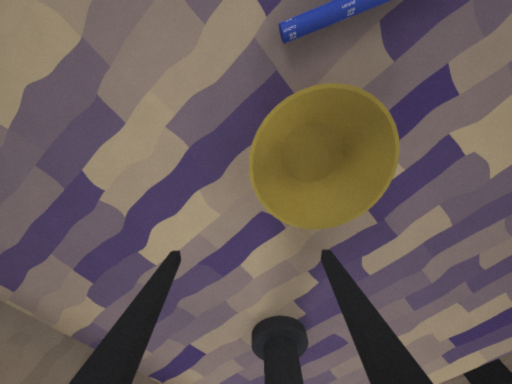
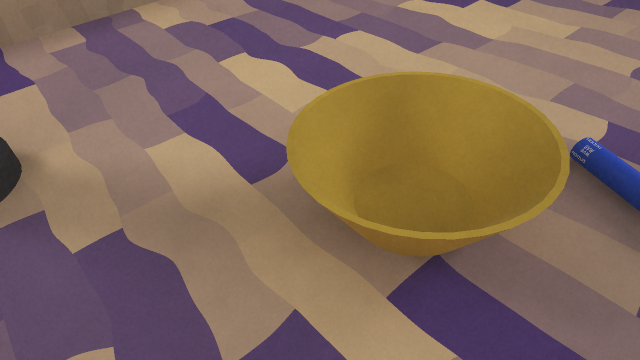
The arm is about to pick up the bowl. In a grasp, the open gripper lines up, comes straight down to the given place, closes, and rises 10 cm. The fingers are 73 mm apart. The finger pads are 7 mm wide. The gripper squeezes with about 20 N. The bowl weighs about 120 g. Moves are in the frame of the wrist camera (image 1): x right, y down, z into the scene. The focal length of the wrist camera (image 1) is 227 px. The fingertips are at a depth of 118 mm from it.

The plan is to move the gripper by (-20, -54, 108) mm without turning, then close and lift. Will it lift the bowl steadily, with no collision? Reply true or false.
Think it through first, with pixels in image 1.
Open fingertips: (196, 170) and (269, 170)
Their height above the table: 32 mm
Way in: clear.
The fingers overlap it by 18 mm from their tips.
Width at the pads: 14 mm
Once gripped, the pads press on it about 20° from head-on.
Weight: about 120 g
Center of mass: (315, 157), 61 mm horizontally from the middle of where it's gripped
That's more twist than the pads can resist.
Answer: false
